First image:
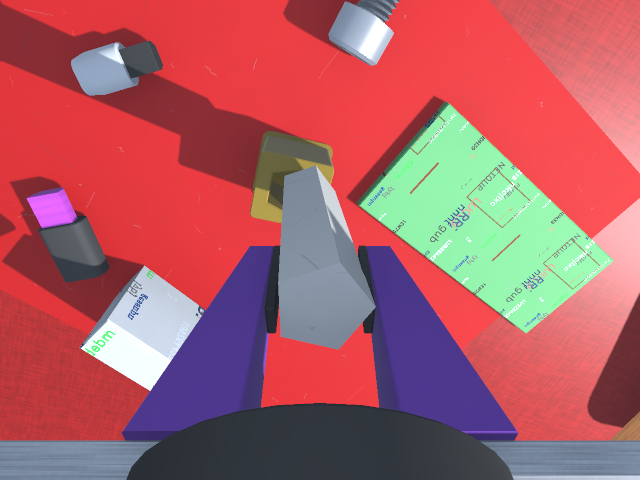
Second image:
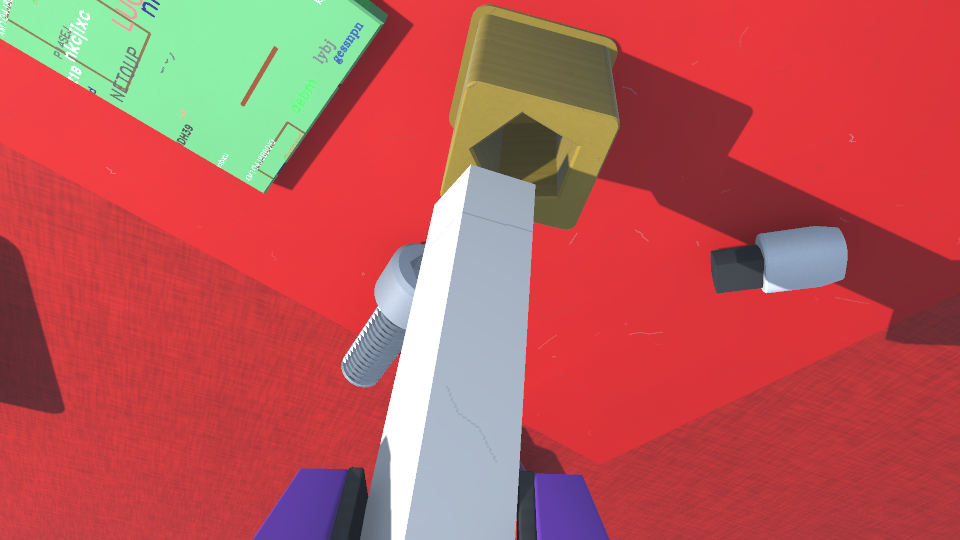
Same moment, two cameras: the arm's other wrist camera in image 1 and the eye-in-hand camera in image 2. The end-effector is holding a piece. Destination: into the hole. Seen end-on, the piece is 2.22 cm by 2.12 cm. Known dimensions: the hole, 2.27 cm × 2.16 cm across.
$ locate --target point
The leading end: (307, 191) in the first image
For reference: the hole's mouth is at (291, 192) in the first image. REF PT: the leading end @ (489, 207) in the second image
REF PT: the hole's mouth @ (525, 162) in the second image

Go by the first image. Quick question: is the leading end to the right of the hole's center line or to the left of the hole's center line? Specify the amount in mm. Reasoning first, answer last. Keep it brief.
Leading end at (307, 191), hole at (291, 192)
Gap along the axis ≈ 11.1 mm
Pushed straight in, it lands at (306, 183)
Its miss has a component of 15.7 px to the right
Scale that way ≈ 2.23 px/mm
Offset = 15.7 / 2.23 = 7.0 mm
Answer: 7.0 mm right

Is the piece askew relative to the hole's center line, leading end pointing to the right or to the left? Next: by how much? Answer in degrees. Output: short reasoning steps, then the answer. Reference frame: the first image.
Leading end at (307, 191)
50 mm back along its center line: (313, 236)
If it were straight, that would be at (311, 243)
The difference has a component of 2.4 px to the right
At about 3.21 px/mm, that's 2.4 / 3.21 = 0.7 mm
Its back end leans asin(0.7 / 50) = 1° that way, so its leading end points to the left
Answer: 1° left

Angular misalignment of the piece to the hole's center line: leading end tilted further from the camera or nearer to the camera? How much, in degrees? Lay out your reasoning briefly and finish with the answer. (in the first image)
If it were straight, the piece would be seen about 19° from end-on
It's seen about 16° from end-on
Its back end leans 19 - 16 = 3° nearer to the camera, so its leading end points further from the camera
Answer: 3° further

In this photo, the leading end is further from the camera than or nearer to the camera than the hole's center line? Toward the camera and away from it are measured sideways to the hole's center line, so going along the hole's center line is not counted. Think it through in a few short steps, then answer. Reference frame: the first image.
The first image: leading end at (307, 191), hole at (291, 192)
The second image: leading end at (489, 207), hole at (525, 162)
Let g be the gap along the axis, d the offset away from the first image's camera, and s the offset to the right in the first image
s ≈ 7.1 mm
In the first image it looks -0.8 mm out along the axis: 0.33 g + 0.94 d - 0.05 s = -0.8
In the second image it looks 9.7 mm out along the axis: 0.56 g - 0.83 d = 9.7
Solving: g = 10.9 mm, d = -4.3 mm
Answer: Nearer

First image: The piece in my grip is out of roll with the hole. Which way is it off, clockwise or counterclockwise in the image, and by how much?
Counterclockwise, by 14°.

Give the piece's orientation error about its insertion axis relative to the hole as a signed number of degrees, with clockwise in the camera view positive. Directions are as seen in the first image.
-14°
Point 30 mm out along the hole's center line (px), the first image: (290, 218)
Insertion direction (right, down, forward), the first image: [-0.05, -0.43, 0.90]
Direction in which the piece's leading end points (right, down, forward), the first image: [-0.07, -0.39, 0.92]
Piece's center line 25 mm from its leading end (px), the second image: (477, 296)
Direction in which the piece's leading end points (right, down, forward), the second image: [0.09, -0.71, 0.69]
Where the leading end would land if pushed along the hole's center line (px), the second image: (492, 177)

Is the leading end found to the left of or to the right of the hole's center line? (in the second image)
Left

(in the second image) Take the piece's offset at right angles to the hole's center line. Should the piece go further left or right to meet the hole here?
right
